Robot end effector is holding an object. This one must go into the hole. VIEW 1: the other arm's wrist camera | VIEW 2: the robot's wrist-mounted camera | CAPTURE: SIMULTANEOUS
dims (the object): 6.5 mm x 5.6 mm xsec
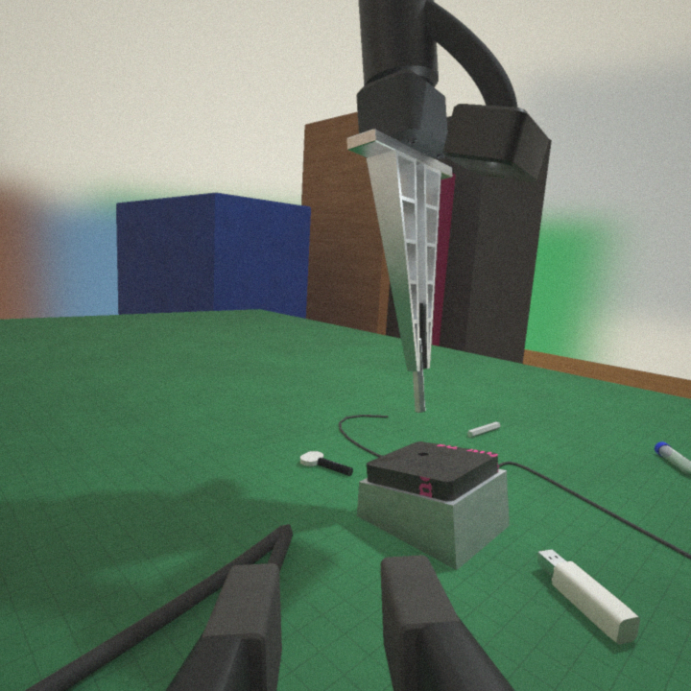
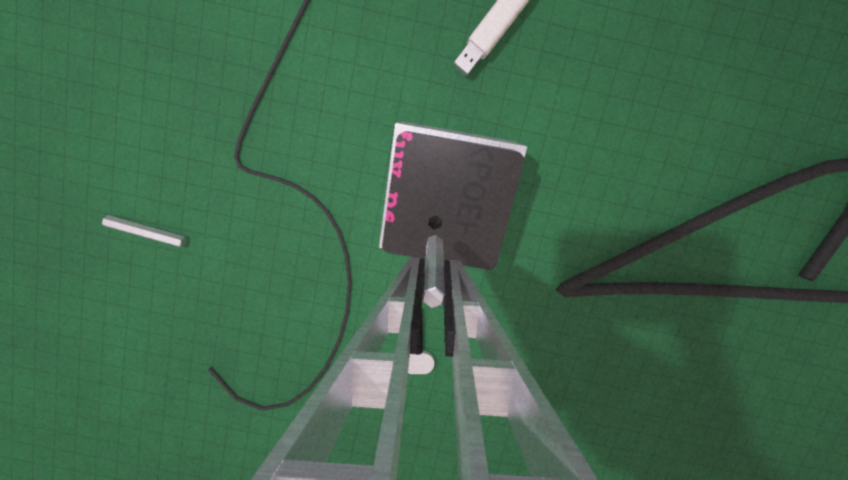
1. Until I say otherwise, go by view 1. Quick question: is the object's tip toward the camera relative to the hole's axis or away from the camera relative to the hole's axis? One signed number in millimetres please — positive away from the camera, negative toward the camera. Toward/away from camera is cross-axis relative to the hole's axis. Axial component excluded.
0.1
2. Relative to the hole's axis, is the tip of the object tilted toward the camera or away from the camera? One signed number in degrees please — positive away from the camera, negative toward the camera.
0
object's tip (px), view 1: (420, 411)
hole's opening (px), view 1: (423, 454)
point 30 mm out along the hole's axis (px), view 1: (420, 402)
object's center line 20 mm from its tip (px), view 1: (418, 376)
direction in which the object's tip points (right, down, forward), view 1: [0.07, 1.00, 0.05]
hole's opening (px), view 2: (435, 222)
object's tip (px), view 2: (434, 242)
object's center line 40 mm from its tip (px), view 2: (433, 294)
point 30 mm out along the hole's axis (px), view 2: (434, 247)
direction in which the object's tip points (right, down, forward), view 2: [0.04, -0.35, 0.94]
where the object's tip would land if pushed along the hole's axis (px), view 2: (435, 222)
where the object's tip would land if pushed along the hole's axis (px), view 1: (423, 454)
